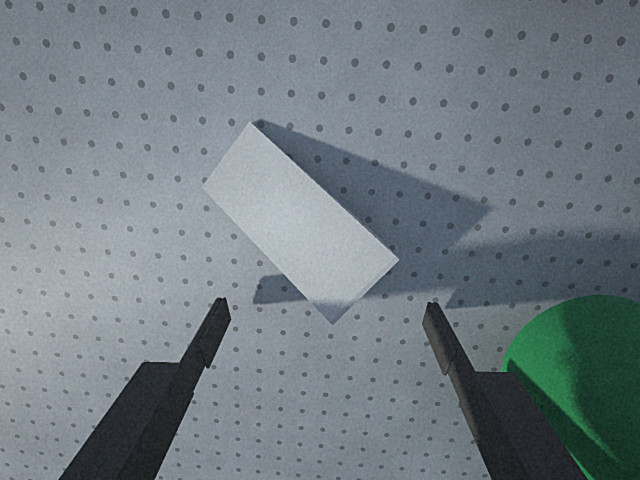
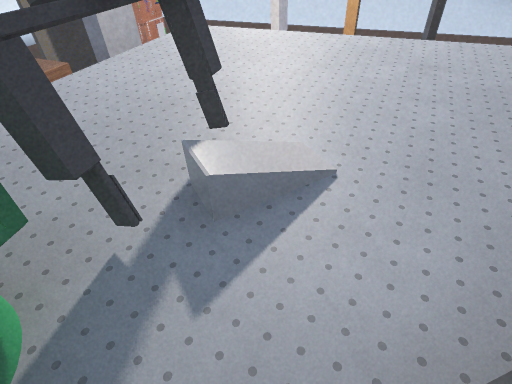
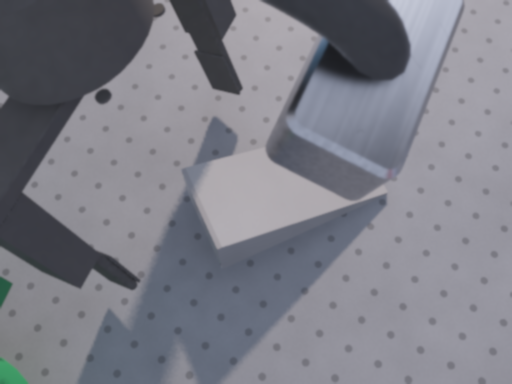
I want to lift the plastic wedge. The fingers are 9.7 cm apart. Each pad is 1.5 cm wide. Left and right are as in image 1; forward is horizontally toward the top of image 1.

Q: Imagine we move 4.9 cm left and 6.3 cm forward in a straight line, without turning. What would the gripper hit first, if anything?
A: The plastic wedge
